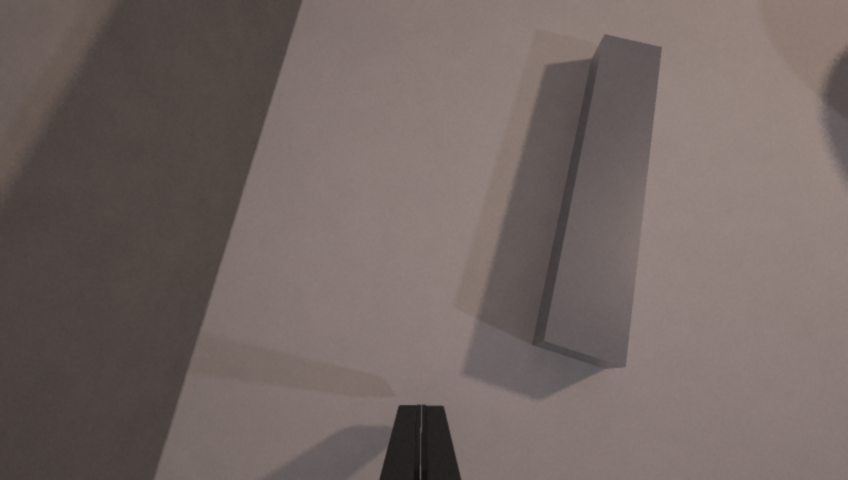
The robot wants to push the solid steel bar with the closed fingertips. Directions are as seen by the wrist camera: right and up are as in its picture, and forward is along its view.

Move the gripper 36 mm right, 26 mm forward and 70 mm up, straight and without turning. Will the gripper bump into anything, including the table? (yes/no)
no

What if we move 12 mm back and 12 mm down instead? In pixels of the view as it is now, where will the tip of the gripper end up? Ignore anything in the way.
[420, 464]
